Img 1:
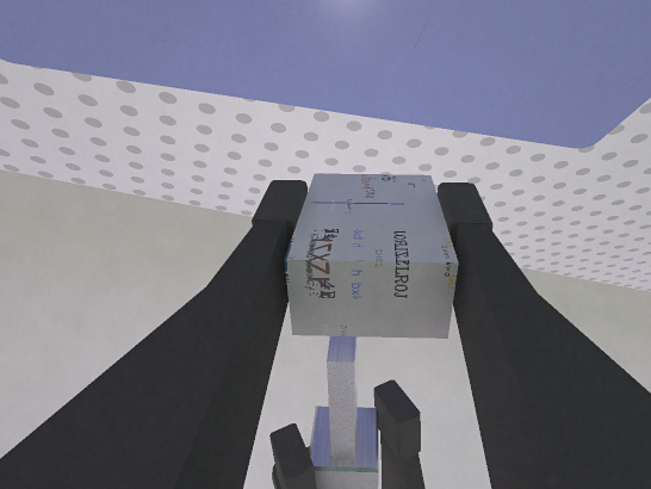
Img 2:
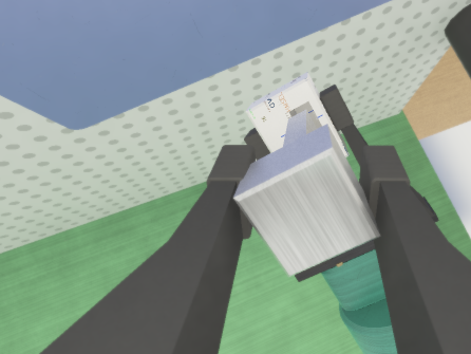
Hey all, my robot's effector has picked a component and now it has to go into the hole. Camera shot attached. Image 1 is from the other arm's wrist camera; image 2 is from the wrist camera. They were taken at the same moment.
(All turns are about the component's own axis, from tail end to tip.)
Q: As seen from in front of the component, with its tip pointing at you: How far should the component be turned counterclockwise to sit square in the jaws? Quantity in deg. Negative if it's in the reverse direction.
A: 29
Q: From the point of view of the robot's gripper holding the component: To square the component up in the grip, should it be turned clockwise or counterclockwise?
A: clockwise
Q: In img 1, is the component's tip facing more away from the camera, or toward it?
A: toward
